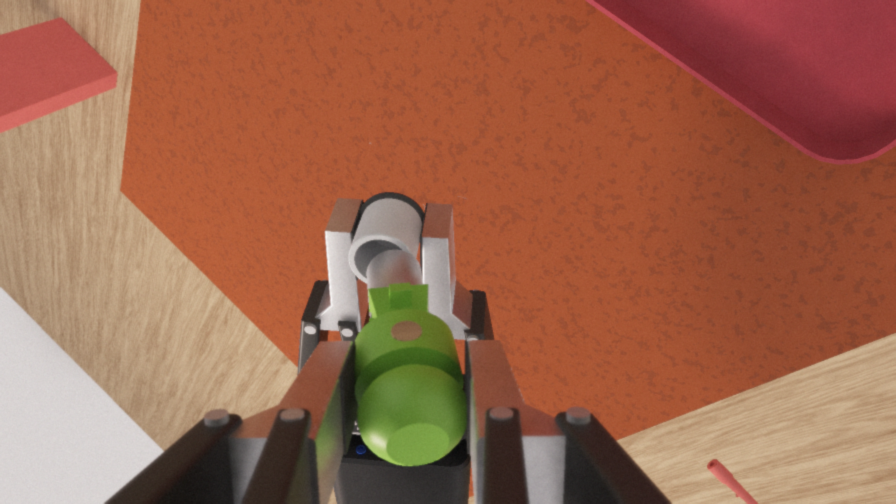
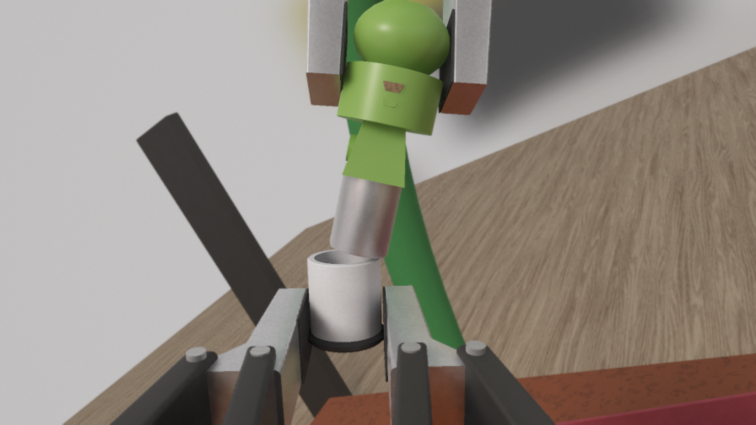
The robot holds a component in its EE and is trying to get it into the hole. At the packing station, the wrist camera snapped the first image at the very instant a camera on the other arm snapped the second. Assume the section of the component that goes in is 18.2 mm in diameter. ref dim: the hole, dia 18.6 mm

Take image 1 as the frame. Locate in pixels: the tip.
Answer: (393,271)

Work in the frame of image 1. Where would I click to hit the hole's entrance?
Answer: (381,262)

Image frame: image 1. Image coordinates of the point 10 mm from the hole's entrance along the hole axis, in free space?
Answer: (376,280)

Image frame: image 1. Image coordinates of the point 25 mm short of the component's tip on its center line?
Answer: (400,318)

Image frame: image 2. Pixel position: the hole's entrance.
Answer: (343,256)

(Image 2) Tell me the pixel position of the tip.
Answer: (358,250)

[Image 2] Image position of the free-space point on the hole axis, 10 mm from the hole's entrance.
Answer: (342,225)

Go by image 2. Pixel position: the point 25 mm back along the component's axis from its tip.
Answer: (374,170)

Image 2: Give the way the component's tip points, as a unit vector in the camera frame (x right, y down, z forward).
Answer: [-0.20, 0.97, 0.14]

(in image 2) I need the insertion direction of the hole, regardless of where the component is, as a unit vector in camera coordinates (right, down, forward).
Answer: [0.03, 0.99, 0.16]

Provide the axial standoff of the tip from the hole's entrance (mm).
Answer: 2

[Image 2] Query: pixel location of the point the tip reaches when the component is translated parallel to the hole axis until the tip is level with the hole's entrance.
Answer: (358,257)

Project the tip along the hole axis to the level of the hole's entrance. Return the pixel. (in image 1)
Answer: (394,267)

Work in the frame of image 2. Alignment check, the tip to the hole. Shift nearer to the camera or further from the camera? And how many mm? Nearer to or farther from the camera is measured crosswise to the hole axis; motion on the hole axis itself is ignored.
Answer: 2 mm further

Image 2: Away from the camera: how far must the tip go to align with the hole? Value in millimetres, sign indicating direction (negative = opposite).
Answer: 2

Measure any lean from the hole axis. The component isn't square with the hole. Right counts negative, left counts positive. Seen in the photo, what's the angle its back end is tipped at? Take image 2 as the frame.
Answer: -13°

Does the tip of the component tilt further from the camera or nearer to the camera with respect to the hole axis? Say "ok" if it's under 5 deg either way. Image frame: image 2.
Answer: ok

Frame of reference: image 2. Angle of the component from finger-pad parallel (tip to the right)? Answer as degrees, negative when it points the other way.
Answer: -8

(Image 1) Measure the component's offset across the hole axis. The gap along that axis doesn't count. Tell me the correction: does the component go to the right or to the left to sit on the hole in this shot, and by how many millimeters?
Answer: To the left, 5 millimeters
